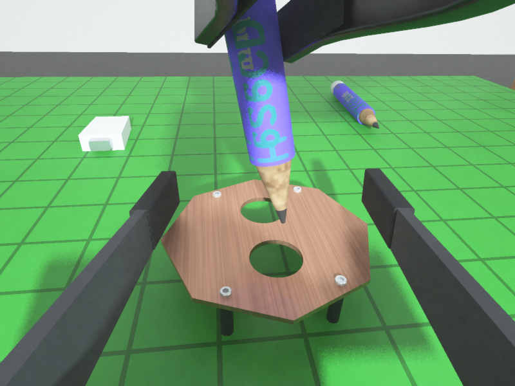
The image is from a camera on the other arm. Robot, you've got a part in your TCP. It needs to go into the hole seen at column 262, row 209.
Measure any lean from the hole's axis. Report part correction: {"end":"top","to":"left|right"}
{"end":"top","to":"right"}
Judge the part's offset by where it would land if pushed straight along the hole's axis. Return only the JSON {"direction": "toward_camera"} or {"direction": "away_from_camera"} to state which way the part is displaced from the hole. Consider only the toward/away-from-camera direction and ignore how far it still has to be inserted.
{"direction": "toward_camera"}
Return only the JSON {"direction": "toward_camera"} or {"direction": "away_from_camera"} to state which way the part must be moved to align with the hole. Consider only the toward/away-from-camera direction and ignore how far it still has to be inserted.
{"direction": "away_from_camera"}
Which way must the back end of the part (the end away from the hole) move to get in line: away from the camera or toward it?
Toward it
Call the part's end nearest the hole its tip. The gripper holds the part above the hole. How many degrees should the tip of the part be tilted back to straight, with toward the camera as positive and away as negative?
-2°
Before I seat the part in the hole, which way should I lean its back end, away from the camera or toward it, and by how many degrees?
Toward the camera, by 2 degrees.
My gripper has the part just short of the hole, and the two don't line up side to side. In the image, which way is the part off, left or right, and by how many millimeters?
Right, 9 mm
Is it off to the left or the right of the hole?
right
